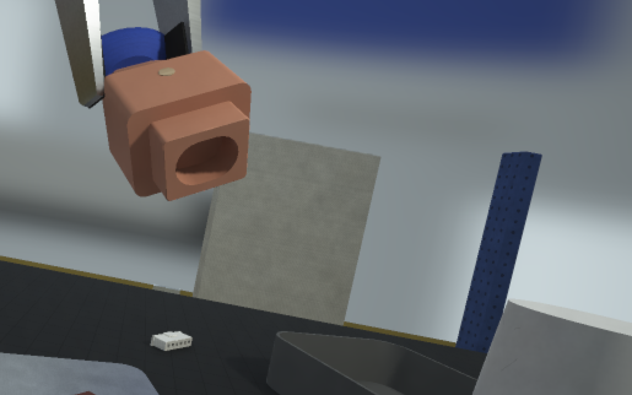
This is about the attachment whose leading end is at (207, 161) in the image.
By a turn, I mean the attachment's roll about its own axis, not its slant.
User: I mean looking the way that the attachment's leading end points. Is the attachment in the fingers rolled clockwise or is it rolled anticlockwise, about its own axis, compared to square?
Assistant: Clockwise
